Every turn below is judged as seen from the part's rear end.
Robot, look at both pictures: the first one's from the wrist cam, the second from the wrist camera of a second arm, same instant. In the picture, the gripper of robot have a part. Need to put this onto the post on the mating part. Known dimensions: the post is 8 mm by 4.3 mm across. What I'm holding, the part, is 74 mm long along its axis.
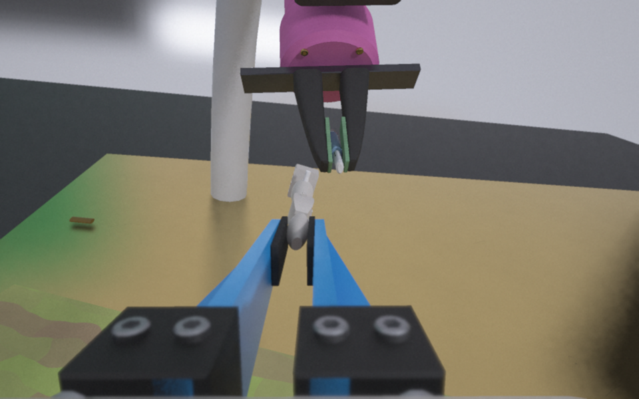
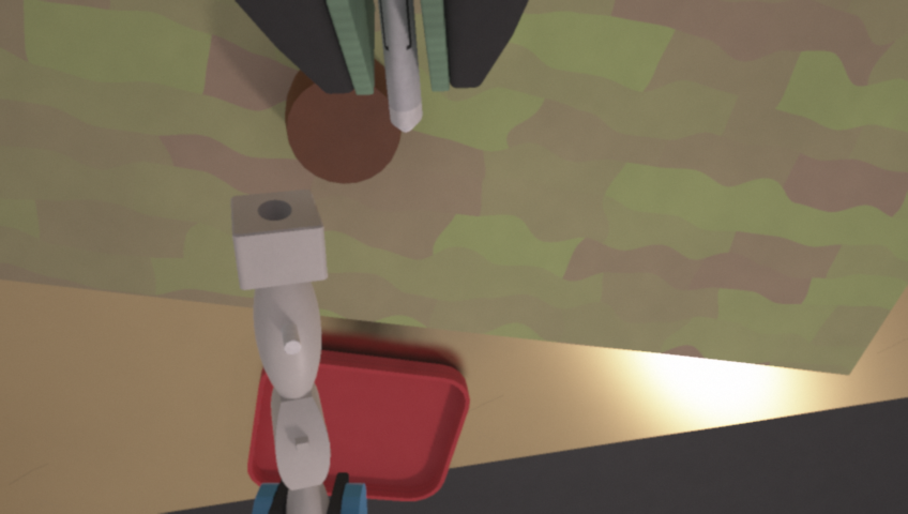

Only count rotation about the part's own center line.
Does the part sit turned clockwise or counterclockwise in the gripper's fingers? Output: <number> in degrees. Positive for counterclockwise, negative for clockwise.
-17
